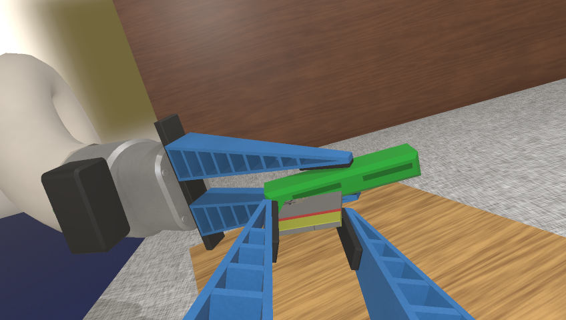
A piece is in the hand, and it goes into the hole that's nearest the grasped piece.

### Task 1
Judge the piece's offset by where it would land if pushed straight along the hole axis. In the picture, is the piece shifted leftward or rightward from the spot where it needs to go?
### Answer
It's shifted leftward.
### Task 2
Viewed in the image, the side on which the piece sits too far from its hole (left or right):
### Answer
Left
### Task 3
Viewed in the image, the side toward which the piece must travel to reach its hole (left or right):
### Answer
Right
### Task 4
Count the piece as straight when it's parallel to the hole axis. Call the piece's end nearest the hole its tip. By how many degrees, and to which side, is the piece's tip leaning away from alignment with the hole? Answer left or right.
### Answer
10 degrees, right
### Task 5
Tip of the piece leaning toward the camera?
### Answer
No
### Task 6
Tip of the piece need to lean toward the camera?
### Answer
Yes
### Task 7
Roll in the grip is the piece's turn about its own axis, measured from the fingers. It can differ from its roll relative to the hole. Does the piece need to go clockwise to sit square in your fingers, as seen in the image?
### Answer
Yes
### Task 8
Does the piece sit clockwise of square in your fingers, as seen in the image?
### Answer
No
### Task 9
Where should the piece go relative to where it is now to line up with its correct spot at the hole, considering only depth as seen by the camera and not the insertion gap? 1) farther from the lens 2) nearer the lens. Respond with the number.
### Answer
1
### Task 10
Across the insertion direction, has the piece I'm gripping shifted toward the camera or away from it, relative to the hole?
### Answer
It has shifted toward the camera.
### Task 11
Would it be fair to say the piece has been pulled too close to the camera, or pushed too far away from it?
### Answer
pulled
